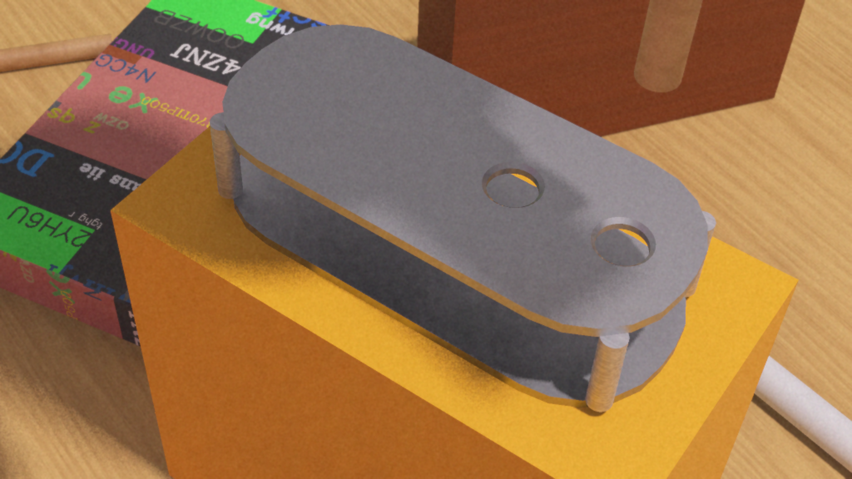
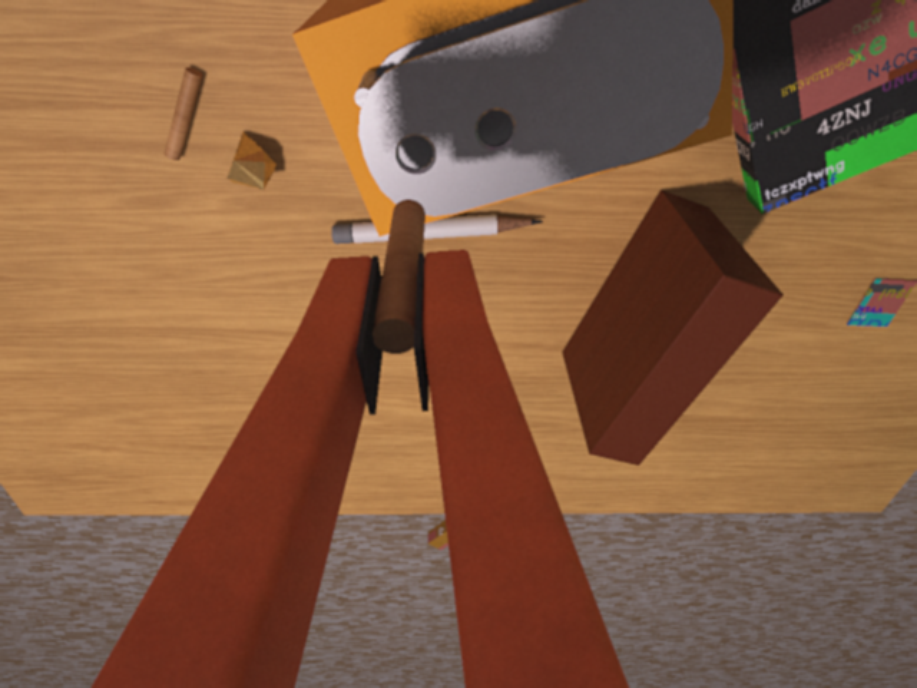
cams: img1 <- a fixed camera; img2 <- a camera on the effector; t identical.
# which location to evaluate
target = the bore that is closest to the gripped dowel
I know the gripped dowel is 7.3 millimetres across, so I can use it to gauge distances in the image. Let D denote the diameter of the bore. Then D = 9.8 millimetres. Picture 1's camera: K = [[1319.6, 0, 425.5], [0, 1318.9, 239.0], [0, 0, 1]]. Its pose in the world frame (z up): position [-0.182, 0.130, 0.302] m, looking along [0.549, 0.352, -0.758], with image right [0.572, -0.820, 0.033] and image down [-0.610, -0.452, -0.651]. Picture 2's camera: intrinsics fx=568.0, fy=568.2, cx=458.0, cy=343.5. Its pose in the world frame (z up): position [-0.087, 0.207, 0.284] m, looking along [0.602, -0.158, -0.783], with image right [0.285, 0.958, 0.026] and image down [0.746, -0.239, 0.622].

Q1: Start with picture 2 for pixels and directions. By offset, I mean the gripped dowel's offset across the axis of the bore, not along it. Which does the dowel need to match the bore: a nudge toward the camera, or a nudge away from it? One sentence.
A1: It needs a nudge away from the camera.
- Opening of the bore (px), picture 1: [623, 241]
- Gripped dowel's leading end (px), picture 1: [657, 75]
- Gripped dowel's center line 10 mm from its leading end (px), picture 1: [670, 25]
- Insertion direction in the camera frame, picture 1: [-0.03, 0.65, 0.76]
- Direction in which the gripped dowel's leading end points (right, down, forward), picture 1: [-0.05, 0.65, 0.76]
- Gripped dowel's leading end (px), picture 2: [409, 214]
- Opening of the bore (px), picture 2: [415, 154]
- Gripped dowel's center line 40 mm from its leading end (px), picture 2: [396, 322]
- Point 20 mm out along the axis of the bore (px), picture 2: [413, 183]
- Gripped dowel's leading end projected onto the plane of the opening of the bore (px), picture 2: [415, 151]
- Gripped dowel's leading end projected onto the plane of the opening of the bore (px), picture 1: [620, 244]
